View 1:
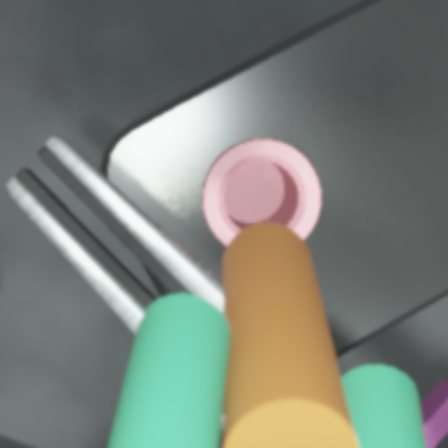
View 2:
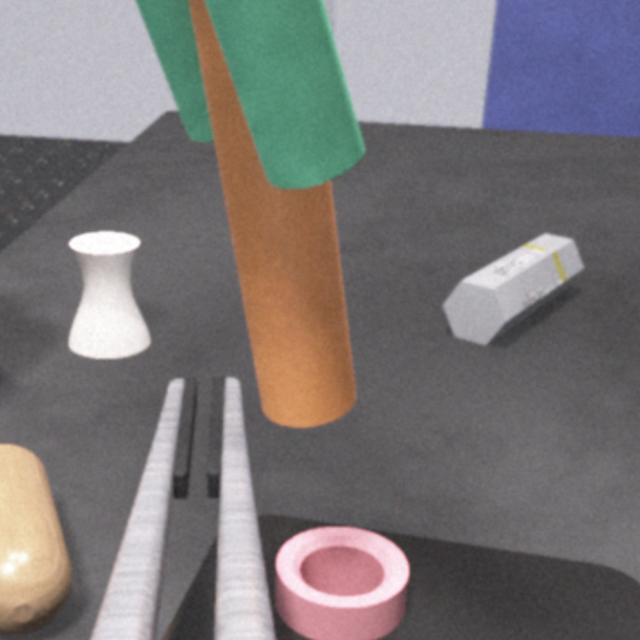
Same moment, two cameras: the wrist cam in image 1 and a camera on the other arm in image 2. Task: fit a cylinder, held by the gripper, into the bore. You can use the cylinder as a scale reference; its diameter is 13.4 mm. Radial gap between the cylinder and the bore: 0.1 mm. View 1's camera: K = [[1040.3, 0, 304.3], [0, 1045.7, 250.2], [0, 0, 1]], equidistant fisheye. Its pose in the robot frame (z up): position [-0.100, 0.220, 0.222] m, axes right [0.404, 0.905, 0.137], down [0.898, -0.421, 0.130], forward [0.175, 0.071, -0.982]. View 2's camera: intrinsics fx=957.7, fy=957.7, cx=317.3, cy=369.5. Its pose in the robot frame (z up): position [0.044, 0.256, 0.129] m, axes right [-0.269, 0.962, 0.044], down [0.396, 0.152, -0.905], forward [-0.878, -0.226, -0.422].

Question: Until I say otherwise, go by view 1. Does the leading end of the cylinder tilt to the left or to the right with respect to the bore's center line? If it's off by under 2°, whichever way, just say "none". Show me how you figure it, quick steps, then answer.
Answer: Leading end at [267, 265]
50 mm back along its center line: [285, 418]
If it were straight, that would be at [315, 334]
The difference has a component of 28.9 px to the left
At about 9.47 px/mm, that's 28.9 / 9.47 = 3.1 mm
Its back end leans asin(3.1 / 50) = 4° that way, so its leading end points to the right
Answer: Right

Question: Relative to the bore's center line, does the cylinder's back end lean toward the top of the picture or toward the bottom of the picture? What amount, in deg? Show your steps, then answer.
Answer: Leading end at [267, 265]
50 mm back along its center line: [285, 418]
If it were straight, that would be at [315, 334]
The difference has a component of 85.2 px toward the bottom of the picture
At about 9.28 px/mm, that's 85.2 / 9.28 = 9.2 mm
Its back end leans asin(9.2 / 50) = 11° that way, so its leading end points toward the top of the picture
Answer: Down, 11°

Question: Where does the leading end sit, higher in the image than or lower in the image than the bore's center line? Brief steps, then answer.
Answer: Leading end at [267, 265], bore at [262, 198]
Gap along the axis ≈ 31.3 mm
Pushed straight in, it lands at [249, 240]
Its miss has a component of 41.0 px toward the bottom of the picture
Scale that way ≈ 5.56 px/mm
Offset = 41.0 / 5.56 = 7.4 mm
Answer: Lower

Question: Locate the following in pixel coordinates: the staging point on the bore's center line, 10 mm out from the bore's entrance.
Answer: [268, 203]

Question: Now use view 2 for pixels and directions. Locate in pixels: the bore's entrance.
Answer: [342, 564]

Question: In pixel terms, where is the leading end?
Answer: [309, 400]

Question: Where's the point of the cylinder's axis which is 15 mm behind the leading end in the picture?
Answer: [295, 306]

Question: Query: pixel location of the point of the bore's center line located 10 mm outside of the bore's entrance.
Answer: [346, 512]

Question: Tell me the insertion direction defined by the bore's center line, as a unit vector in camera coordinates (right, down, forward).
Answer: [-0.04, 0.91, 0.42]

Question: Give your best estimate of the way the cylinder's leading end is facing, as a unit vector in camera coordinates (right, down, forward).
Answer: [0.12, 0.85, 0.51]

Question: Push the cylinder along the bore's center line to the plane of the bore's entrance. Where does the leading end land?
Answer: [301, 579]

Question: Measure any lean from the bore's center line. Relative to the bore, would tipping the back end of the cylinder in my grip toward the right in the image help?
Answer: Yes
